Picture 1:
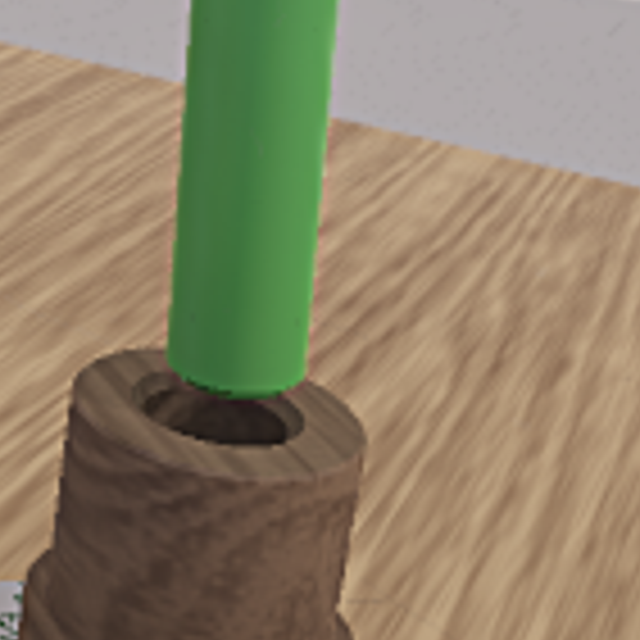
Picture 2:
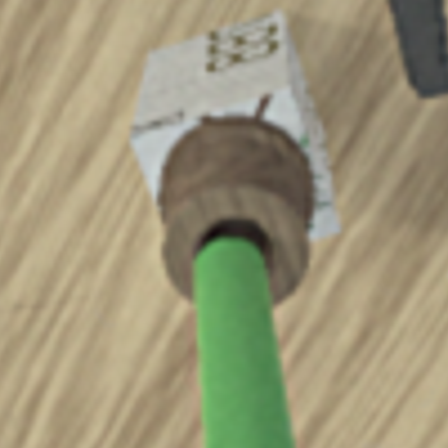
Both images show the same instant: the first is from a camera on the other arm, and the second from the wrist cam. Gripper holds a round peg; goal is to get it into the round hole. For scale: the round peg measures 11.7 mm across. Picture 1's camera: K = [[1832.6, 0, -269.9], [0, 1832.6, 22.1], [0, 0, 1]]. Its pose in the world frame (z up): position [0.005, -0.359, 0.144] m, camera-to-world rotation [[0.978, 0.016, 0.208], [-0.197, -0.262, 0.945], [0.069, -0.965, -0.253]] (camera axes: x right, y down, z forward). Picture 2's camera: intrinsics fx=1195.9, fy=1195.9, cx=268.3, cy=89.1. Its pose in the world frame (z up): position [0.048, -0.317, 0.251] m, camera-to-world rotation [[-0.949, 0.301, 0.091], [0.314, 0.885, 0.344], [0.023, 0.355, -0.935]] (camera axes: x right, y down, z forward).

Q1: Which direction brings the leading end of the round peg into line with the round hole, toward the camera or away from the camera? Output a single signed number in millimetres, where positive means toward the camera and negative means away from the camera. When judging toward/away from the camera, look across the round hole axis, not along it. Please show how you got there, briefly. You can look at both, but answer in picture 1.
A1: Picture 1: tip at (233, 376), round hole at (217, 406)
Picture 2: tip at (229, 266), round hole at (236, 253)
Let g be the gap along the axis, d the offset away from picture 1's camera, and s the offset to the right in picture 1
s ≈ 1.0 mm
In picture 1 it looks 2.8 mm out along the axis: 0.91 g + 0.41 d = 2.8
In picture 2 it looks 2.1 mm out along the axis: 0.48 g + 0.86 d - 0.16 s = 2.1
Solving: g = 2.5 mm, d = 1.2 mm
=> 1.2
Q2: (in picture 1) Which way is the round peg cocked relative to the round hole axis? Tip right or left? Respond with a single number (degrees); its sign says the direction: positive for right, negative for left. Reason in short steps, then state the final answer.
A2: Tip at (233, 376)
30 mm back along its center line: (260, 42)
If it were straight, that would be at (284, 43)
The difference has a component of 23.8 px left
At about 12.62 px/mm, that's 23.8 / 12.62 = 1.9 mm
Its rear end leans asin(1.9 / 30) = 4° that way, so its tip points right
=> 4
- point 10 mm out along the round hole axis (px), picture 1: (233, 299)
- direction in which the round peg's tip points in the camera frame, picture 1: [-0.01, 0.97, 0.25]
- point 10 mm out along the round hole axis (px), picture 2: (236, 284)
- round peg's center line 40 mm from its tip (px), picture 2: (245, 413)
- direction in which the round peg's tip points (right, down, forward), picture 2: [-0.09, -0.35, 0.93]
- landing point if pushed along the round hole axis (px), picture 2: (229, 259)
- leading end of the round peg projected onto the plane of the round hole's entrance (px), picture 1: (229, 402)
